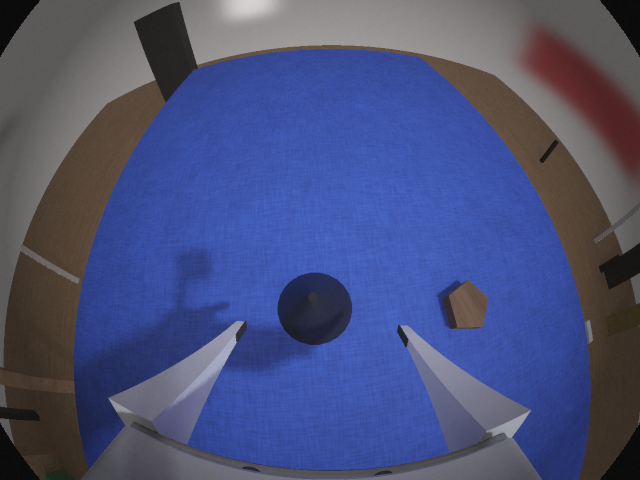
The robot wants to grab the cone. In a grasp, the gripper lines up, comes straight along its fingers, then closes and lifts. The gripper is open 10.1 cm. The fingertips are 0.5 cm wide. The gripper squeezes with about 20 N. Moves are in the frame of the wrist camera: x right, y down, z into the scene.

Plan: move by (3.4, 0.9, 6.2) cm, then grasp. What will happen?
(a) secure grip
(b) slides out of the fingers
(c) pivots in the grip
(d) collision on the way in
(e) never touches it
d

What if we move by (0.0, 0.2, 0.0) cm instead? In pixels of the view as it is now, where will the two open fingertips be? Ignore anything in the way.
(247, 327) and (397, 331)

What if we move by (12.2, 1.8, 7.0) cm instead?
(393, 315) and (474, 308)
